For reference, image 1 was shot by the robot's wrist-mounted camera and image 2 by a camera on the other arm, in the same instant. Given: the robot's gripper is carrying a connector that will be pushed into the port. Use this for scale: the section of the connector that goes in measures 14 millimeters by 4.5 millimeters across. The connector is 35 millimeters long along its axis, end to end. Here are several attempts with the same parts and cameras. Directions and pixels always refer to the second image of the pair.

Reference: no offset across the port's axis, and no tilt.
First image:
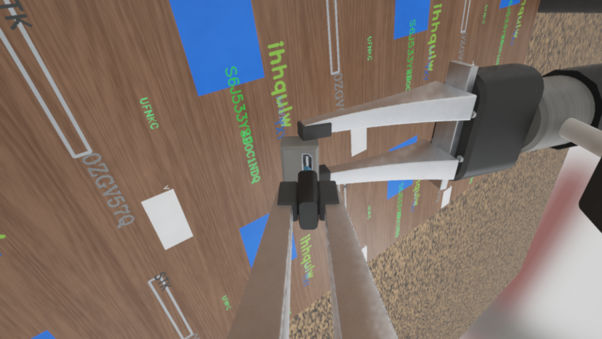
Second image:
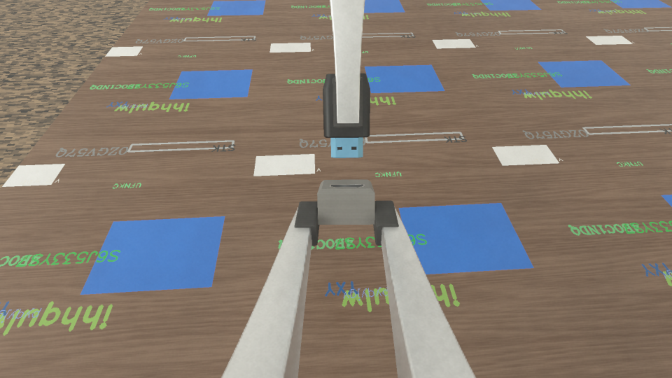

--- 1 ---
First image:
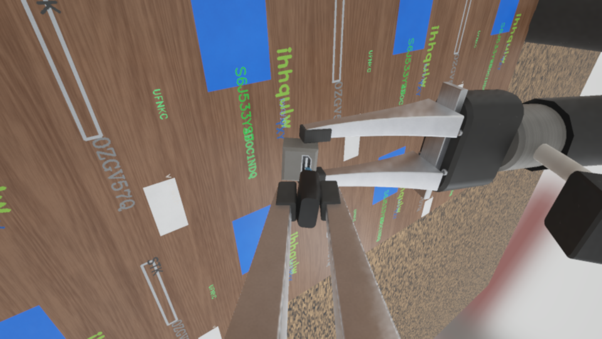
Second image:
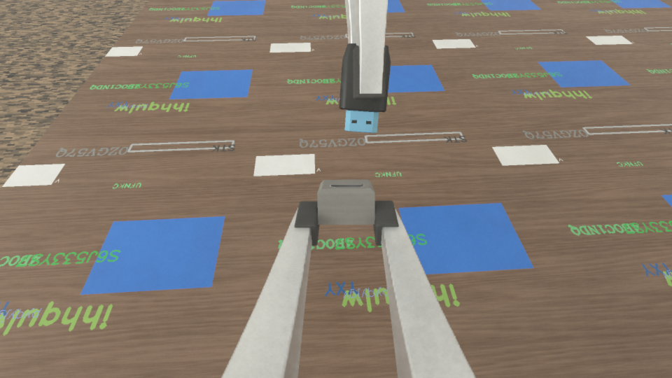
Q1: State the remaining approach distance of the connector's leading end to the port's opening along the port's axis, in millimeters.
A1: 24.1 mm

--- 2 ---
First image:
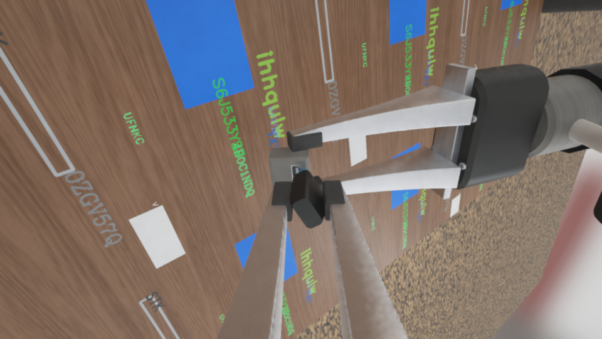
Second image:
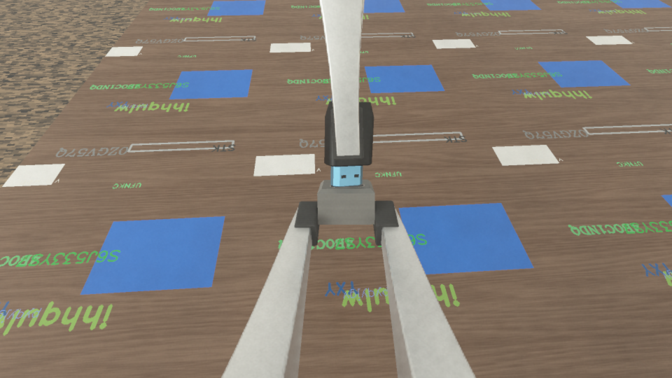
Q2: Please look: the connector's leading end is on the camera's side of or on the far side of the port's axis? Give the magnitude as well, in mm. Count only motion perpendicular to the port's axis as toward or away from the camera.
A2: Camera's side, 6.4 mm
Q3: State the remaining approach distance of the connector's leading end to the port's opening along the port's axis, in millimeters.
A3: 1.9 mm

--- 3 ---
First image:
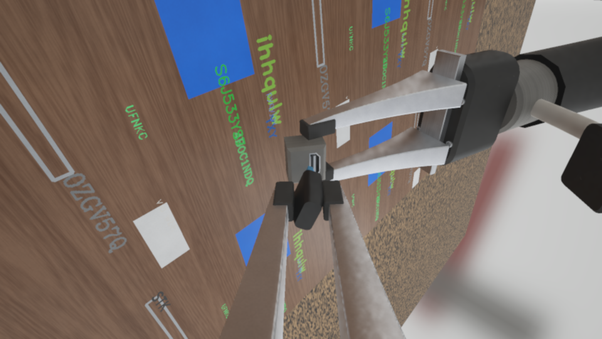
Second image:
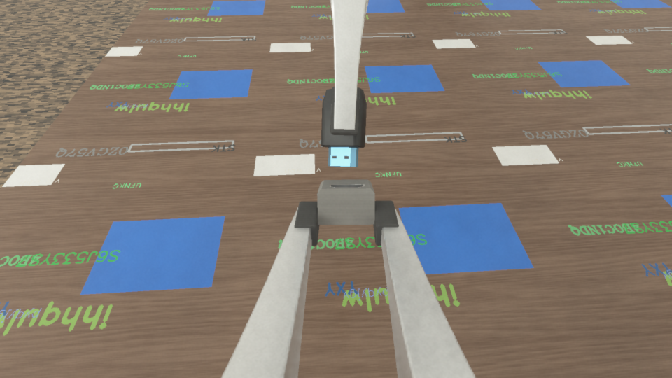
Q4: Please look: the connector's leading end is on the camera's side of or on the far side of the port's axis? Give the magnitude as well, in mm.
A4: Far side, 6.1 mm
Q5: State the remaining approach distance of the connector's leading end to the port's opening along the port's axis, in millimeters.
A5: 7.9 mm
